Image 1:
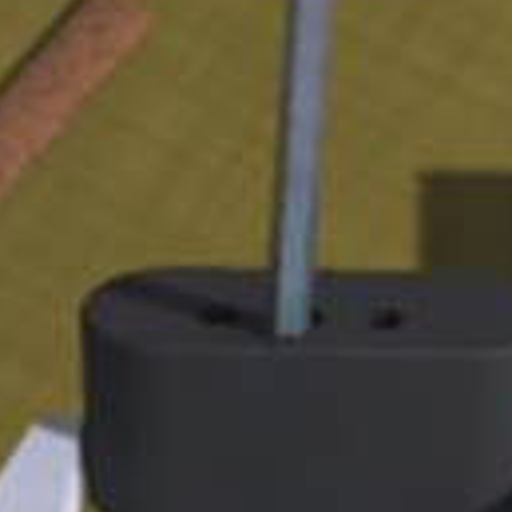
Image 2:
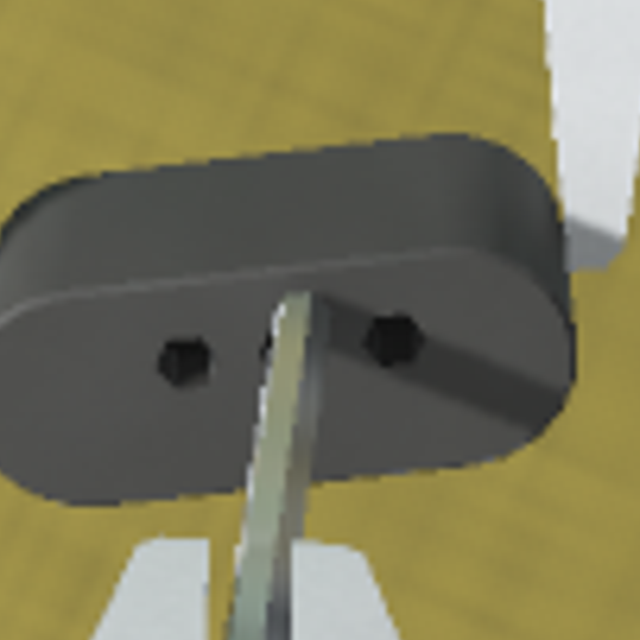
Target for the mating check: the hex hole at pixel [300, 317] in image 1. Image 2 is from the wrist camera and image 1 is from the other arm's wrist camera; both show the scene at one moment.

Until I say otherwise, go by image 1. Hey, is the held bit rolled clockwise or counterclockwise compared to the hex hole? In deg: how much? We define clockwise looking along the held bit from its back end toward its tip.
Hard to tell from this view: somewhere between 7° clockwise and 22° counterclockwise. I'd look again from closer, or from another side.
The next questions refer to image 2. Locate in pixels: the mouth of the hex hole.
[290, 352]
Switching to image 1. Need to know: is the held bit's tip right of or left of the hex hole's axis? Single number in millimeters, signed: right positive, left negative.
-1.1
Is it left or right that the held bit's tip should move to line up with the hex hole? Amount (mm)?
1.1 mm right
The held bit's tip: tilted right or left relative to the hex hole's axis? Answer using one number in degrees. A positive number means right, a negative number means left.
-3
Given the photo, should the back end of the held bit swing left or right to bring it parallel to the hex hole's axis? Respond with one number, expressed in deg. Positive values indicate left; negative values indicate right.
+3
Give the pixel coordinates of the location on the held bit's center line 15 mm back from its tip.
[299, 138]
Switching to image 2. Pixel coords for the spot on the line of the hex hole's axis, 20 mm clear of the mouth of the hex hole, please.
[281, 534]
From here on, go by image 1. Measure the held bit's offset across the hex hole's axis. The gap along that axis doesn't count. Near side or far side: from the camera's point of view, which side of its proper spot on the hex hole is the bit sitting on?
Near side
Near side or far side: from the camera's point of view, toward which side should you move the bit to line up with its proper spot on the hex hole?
Far side
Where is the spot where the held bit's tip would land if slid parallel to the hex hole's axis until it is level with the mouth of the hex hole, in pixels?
[285, 332]
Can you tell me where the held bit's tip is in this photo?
[285, 329]
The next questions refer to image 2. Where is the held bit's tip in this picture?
[303, 314]
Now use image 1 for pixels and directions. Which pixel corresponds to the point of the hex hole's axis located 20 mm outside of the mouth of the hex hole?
[305, 61]
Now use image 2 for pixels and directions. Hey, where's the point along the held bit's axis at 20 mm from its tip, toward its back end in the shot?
[277, 496]
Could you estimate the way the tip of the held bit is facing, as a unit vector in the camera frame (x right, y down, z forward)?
[0.05, -0.53, 0.85]
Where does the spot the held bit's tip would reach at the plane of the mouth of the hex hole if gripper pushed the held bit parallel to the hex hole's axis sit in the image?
[303, 312]
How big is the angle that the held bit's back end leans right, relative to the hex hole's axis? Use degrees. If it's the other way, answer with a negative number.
-3
